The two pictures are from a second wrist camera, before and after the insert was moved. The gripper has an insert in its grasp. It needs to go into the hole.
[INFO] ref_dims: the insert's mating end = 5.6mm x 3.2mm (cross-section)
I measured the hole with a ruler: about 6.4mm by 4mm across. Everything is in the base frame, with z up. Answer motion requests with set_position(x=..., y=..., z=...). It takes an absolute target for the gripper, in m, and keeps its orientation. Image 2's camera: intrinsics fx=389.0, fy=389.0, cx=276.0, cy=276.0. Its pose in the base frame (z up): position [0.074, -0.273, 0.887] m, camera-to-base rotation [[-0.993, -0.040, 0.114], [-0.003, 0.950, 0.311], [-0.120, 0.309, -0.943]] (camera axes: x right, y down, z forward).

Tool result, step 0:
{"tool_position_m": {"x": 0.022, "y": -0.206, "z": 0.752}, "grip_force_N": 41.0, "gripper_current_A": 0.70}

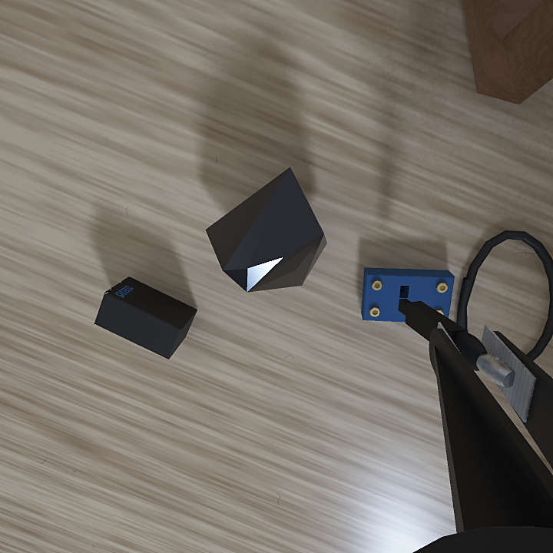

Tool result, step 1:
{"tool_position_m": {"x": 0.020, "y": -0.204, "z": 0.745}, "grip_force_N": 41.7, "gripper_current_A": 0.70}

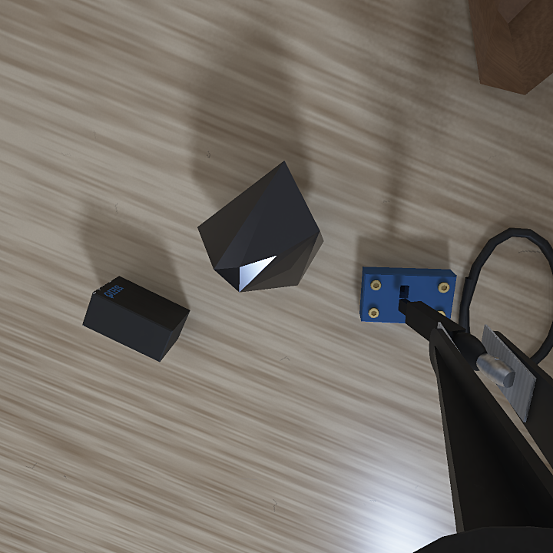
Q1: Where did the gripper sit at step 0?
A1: {"x": 0.022, "y": -0.206, "z": 0.752}

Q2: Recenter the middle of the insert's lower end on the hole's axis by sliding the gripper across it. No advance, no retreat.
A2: set_position(x=0.018, y=-0.208, z=0.745)
